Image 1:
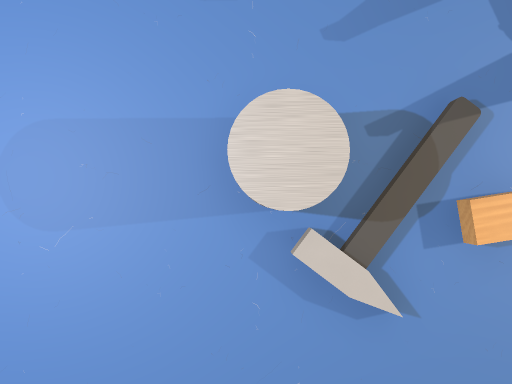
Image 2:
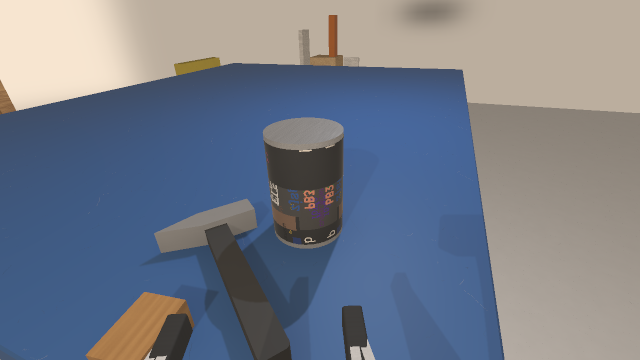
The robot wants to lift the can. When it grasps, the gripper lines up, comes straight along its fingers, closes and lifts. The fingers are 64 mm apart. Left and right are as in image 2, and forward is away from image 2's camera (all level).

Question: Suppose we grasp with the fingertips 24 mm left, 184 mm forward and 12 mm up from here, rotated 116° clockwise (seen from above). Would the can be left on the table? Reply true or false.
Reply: true
